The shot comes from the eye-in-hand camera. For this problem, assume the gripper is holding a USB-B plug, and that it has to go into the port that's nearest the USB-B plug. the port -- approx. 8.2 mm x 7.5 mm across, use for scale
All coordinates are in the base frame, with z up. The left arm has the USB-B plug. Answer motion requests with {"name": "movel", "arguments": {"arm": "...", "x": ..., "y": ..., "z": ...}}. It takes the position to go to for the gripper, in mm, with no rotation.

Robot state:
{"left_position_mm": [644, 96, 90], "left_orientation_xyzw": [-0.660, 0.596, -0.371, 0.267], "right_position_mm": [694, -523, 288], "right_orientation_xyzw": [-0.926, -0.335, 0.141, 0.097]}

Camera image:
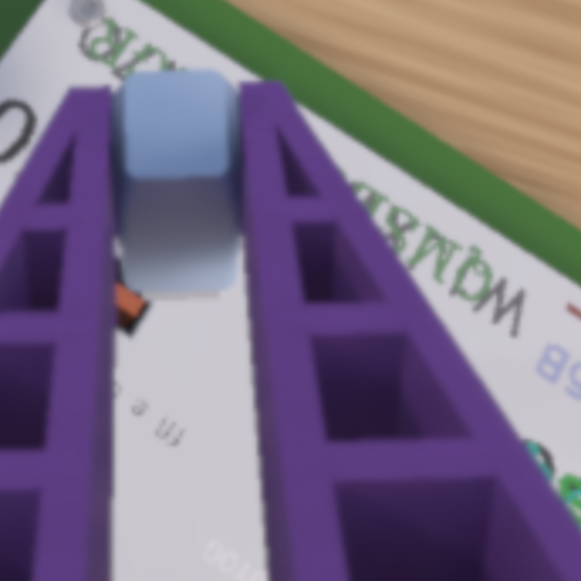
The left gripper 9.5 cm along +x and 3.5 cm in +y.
{"name": "movel", "arguments": {"arm": "left", "x": 739, "y": 131, "z": 90}}

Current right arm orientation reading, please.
[-0.926, -0.335, 0.141, 0.097]
